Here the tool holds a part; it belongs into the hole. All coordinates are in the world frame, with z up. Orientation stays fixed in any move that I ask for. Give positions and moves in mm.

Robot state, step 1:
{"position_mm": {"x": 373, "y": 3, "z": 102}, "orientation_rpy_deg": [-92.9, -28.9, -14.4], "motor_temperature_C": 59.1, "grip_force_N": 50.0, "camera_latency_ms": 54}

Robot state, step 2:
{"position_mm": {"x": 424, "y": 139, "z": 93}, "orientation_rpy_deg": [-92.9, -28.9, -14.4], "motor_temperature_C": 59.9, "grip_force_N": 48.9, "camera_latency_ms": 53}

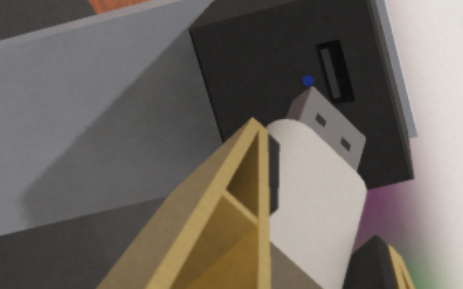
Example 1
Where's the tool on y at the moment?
139
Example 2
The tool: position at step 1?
{"x": 373, "y": 3, "z": 102}
